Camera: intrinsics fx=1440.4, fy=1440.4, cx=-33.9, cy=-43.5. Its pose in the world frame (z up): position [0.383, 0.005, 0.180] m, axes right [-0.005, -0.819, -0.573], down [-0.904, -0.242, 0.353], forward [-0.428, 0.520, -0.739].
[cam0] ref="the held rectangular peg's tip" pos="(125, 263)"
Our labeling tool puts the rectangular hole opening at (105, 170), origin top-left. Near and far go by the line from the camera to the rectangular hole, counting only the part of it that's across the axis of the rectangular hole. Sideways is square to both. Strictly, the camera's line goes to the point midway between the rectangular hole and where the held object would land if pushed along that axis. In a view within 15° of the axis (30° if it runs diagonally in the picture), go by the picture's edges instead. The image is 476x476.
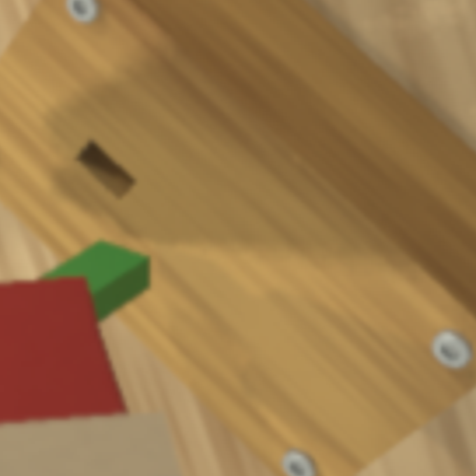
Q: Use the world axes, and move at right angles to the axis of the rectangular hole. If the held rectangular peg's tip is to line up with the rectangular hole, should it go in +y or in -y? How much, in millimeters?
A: 8 mm +y
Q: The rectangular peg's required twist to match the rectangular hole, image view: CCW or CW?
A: CW
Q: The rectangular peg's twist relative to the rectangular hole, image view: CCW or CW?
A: CCW
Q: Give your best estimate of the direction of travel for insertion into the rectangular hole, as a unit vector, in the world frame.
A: [0.00, 0.00, -1.00]
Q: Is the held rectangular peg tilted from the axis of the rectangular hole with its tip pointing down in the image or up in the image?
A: down
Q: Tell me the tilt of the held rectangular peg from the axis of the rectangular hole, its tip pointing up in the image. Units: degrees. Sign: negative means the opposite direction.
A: -9
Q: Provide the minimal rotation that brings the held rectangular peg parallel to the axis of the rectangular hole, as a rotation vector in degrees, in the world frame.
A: [8, -4, 0]
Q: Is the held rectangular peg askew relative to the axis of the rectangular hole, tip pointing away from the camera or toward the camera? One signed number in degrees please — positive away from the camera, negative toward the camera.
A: -1
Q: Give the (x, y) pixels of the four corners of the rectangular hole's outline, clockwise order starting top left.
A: (91, 139), (136, 182), (119, 202), (74, 159)
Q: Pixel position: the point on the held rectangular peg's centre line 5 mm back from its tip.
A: (103, 277)
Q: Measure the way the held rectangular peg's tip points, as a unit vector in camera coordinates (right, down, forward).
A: [0.68, -0.25, 0.69]
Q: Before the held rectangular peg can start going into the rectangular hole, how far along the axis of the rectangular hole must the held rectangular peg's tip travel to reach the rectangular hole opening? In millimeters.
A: 7 mm
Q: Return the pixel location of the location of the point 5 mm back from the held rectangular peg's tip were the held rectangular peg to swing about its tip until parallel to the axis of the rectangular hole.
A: (107, 281)
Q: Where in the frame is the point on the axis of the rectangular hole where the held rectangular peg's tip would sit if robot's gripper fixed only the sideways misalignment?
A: (78, 195)
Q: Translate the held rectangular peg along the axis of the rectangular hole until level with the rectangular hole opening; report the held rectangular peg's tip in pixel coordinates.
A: (151, 236)
